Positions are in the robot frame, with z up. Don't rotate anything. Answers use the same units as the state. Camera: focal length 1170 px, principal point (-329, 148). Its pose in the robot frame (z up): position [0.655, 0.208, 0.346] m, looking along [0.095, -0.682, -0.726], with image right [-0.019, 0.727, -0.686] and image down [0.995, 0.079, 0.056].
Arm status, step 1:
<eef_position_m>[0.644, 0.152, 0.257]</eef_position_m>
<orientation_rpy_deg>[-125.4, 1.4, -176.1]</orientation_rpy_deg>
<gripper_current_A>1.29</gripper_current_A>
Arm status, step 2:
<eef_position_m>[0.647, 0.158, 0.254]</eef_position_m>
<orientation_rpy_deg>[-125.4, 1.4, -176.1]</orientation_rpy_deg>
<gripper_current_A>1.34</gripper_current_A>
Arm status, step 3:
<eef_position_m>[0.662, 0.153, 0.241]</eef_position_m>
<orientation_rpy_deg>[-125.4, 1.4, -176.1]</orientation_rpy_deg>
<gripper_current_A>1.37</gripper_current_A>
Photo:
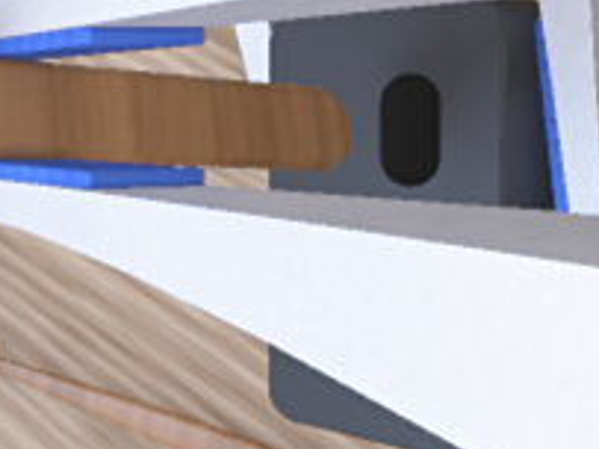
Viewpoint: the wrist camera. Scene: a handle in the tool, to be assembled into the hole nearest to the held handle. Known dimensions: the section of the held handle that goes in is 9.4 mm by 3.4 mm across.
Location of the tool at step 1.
[0.644, 0.152, 0.257]

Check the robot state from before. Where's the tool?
[0.662, 0.153, 0.241]

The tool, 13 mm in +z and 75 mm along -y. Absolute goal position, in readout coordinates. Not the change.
[0.662, 0.078, 0.254]

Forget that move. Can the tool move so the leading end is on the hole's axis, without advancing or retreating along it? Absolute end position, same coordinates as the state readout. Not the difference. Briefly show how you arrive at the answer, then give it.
Now at [0.662, 0.153, 0.241]
Move by [0.000, 0.002, 0.001]
x: 0.662 + 0.000 = 0.662
y: 0.153 + 0.002 = 0.155
z: 0.241 + 0.001 = 0.242
Answer: [0.662, 0.155, 0.242]
